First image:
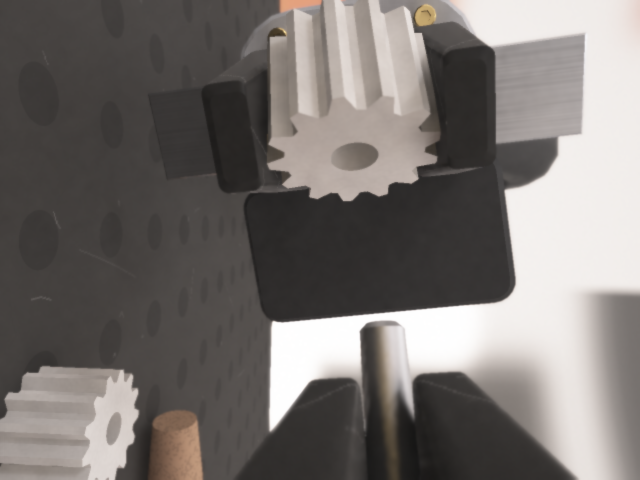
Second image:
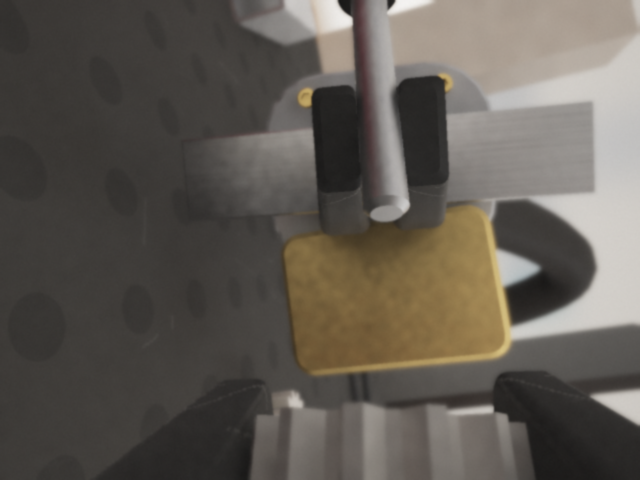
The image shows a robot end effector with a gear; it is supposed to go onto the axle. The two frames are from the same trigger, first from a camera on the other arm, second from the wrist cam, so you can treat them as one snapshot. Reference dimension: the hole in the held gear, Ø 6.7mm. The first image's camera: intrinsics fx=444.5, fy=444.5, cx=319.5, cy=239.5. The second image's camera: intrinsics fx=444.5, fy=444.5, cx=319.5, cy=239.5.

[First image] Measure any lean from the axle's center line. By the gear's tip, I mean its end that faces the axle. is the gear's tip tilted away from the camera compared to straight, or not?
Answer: no
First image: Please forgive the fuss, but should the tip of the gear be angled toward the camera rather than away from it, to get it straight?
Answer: No
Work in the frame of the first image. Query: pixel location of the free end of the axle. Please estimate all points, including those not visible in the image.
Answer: (381, 322)
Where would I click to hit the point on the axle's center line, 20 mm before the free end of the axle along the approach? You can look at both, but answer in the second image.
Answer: (401, 391)
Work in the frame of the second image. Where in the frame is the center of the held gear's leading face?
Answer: (384, 427)
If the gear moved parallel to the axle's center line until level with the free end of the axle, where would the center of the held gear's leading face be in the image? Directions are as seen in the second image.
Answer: (370, 211)
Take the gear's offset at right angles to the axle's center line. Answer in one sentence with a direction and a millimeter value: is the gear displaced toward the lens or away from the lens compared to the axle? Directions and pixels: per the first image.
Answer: It is displaced 0.8 mm away from the lens.
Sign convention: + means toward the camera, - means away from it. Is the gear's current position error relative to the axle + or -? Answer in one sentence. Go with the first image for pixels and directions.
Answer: The error is -.
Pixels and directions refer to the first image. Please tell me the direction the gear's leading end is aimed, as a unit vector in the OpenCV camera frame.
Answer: [0.06, 0.91, -0.42]
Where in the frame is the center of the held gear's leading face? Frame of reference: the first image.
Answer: (354, 157)
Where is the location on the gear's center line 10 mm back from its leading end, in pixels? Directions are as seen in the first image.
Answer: (348, 101)
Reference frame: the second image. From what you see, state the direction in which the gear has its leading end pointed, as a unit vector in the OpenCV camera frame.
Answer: [0.04, -0.87, 0.50]
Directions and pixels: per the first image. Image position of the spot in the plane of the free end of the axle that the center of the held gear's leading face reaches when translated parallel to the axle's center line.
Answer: (366, 324)
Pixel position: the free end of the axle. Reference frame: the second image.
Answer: (386, 213)
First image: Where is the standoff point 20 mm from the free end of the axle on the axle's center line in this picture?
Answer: (369, 173)
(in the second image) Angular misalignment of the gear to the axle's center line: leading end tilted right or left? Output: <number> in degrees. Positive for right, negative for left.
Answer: 2
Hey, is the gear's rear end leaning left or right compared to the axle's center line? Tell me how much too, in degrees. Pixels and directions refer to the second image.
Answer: 2° left
